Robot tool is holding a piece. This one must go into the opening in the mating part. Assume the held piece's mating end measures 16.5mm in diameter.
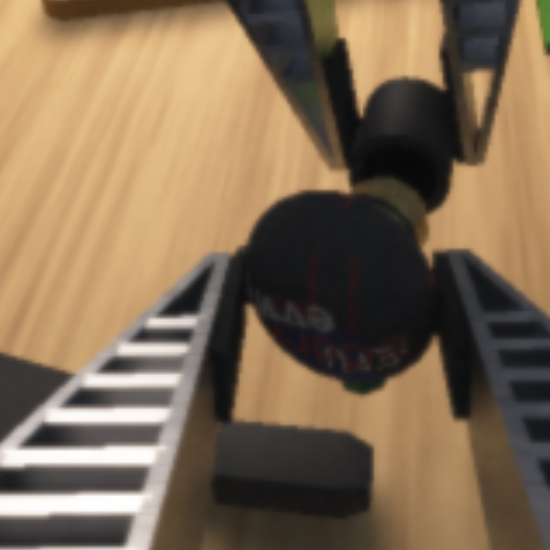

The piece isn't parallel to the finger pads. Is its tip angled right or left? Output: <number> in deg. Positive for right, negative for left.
29
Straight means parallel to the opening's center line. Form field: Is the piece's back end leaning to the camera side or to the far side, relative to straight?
The back end leans 4° to the far side.
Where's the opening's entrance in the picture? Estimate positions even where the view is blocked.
(398,179)
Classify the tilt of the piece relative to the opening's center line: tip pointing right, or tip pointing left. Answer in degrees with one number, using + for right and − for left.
17
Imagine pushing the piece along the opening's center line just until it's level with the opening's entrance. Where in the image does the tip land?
(407,141)
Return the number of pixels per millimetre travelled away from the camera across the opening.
3.8
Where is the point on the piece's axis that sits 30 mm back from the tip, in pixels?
(316,317)
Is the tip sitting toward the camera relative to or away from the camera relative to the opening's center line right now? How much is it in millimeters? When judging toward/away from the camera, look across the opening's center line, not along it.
Toward, 10 mm
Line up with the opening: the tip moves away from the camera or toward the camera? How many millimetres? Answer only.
Away, 10 mm
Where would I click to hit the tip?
(394,207)
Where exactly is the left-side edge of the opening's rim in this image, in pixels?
(360,170)
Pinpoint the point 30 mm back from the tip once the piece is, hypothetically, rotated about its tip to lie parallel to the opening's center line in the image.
(370,329)
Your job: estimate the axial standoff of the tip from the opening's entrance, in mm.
22 mm
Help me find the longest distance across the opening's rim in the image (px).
79 px
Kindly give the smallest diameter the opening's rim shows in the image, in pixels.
63 px
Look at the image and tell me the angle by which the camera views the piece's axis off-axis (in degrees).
45°
